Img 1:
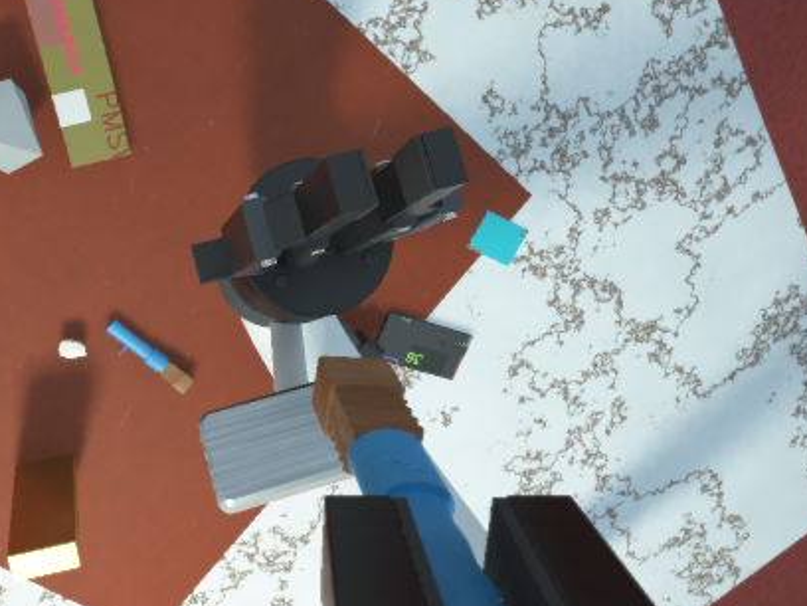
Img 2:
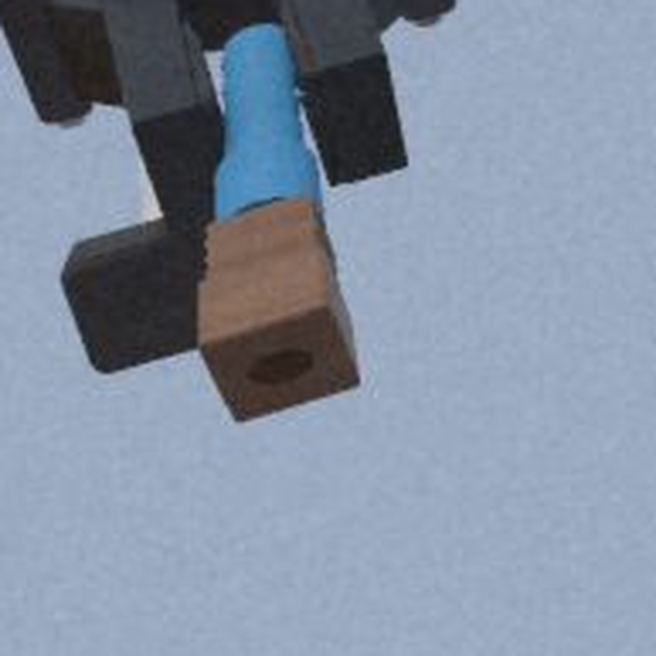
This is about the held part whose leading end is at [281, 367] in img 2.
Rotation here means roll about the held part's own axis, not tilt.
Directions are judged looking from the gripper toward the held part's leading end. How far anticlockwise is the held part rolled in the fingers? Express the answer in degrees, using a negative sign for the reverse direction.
-6
